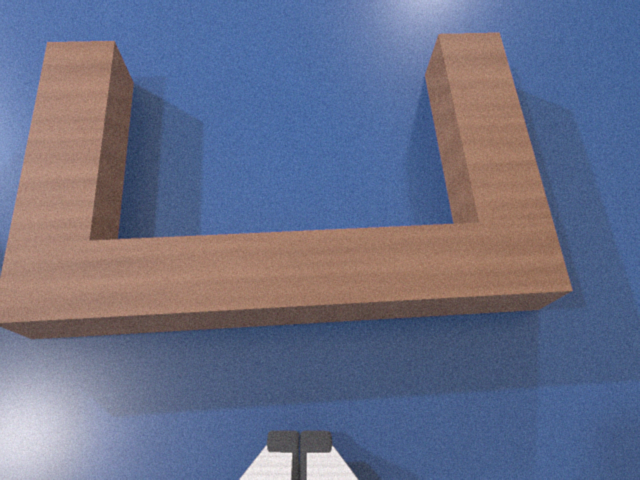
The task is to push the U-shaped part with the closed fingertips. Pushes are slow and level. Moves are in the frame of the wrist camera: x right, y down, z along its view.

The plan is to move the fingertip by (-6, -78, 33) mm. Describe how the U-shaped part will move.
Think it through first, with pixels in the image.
The push goes from (299, 448) to (285, 179).
In the image, it goes mostly up.
The center of mass is at (288, 209). Projected to the push's height, it's at (288, 217).
The push's line passes through the center of mass.
Pushing up, through the center of mass, slides it with almost no turn.
Answer: It slides along with almost no turn.

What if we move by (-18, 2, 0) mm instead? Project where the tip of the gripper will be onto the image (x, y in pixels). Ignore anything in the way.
(233, 454)
